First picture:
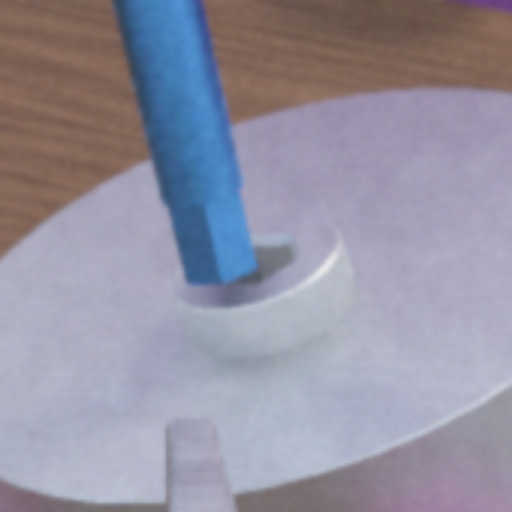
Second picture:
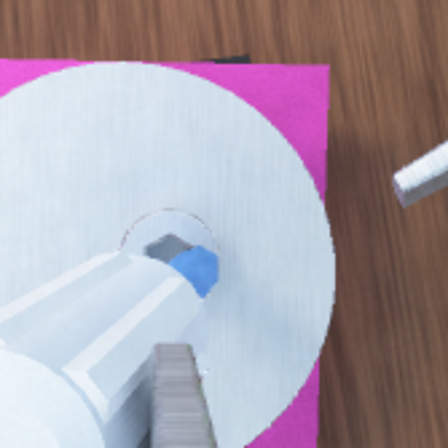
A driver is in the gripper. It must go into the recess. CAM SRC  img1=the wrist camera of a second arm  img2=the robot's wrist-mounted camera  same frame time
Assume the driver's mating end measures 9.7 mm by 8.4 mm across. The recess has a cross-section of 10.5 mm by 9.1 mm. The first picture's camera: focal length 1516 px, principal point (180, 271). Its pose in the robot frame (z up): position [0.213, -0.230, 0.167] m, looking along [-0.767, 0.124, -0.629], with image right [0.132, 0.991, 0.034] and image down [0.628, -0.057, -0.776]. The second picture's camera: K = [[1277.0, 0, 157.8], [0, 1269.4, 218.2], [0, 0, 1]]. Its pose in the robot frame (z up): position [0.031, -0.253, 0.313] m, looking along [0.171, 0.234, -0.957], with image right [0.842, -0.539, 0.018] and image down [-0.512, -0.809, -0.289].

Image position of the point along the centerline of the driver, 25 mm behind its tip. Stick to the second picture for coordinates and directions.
(182, 283)
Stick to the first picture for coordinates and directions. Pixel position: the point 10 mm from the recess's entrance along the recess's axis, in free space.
(228, 187)
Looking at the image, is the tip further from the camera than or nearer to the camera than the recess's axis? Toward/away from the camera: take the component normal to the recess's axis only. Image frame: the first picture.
nearer
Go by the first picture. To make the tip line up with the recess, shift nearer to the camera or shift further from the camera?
further
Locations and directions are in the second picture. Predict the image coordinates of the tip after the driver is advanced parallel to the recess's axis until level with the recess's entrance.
(199, 265)
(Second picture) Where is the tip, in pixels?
(199, 267)
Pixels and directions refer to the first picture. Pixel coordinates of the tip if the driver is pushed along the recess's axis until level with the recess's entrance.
(227, 288)
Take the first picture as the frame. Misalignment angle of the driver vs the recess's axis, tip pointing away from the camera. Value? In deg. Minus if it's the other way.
-8
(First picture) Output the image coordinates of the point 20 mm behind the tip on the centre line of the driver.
(182, 108)
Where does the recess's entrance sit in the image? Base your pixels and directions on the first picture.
(253, 259)
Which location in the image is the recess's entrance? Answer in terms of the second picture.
(169, 262)
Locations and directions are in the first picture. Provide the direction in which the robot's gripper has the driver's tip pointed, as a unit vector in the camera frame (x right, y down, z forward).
[0.22, 0.91, 0.34]
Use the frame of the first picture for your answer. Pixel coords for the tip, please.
(221, 272)
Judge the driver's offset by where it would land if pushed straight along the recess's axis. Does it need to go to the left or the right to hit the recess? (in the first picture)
right
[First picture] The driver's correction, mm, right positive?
4.1 mm
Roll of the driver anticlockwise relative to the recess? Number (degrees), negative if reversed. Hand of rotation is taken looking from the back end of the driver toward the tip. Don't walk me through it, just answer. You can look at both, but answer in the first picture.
+1
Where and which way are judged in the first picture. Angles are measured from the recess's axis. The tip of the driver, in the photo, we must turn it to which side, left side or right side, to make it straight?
right
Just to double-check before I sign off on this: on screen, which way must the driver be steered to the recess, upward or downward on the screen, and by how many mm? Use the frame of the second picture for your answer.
Upward, 0.8 mm
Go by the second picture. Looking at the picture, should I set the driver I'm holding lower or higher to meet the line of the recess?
higher
